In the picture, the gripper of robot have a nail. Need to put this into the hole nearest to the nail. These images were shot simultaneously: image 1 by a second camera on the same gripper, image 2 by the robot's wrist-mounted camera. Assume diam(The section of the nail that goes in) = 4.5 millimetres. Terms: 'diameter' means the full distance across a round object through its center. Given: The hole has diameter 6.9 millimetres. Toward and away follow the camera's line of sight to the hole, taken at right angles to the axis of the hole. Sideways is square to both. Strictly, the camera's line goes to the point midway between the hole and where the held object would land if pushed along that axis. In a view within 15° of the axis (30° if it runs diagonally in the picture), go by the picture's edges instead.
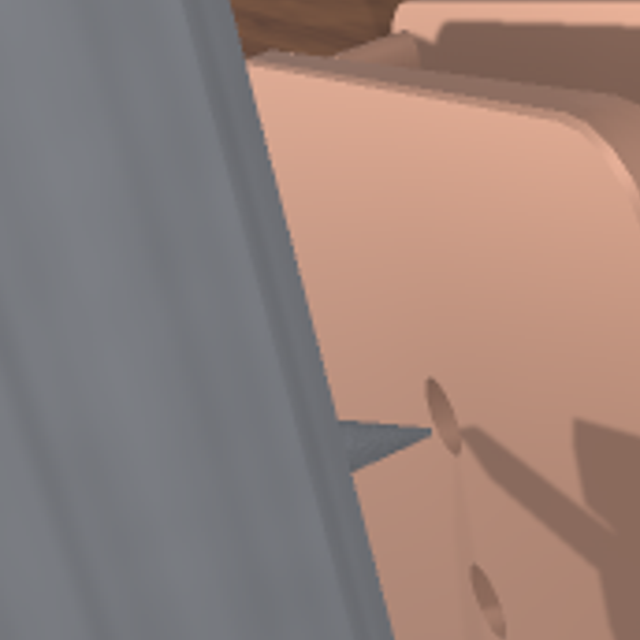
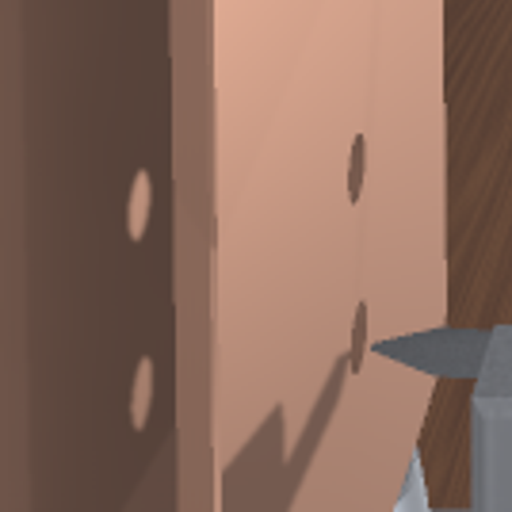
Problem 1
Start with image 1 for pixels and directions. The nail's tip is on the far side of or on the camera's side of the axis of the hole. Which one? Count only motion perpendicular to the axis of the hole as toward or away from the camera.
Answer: Camera's side

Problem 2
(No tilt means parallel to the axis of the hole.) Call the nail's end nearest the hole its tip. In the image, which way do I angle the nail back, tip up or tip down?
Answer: Tip up

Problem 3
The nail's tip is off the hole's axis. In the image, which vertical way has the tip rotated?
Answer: Down
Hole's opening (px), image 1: [443, 416]
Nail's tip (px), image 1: [430, 431]
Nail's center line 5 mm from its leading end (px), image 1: [368, 442]
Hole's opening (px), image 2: [359, 337]
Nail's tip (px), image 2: [371, 346]
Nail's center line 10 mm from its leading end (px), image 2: [468, 353]
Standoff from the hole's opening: 0.0018 m
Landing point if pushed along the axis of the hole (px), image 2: [354, 347]
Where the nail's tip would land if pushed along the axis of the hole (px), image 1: [452, 425]
